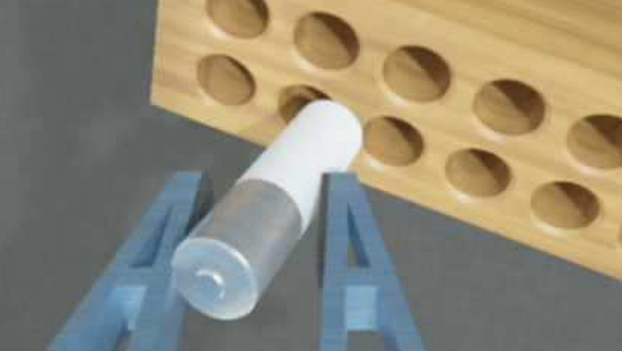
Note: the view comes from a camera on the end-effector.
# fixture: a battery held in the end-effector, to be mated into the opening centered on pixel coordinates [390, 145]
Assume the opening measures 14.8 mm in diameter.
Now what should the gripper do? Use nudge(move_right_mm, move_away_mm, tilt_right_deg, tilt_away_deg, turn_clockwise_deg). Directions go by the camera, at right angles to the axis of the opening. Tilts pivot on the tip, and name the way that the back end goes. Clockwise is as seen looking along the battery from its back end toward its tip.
nudge(13.4, 6.6, 7, 11, 0)
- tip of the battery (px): (329,131)
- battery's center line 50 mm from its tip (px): (212,281)
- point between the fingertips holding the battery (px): (267,185)
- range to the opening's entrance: 16.8 cm
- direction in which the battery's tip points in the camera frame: [0.31, -0.34, 0.89]
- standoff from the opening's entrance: 10.0 mm
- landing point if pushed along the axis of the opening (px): (343,102)
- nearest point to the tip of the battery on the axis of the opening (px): (379,176)
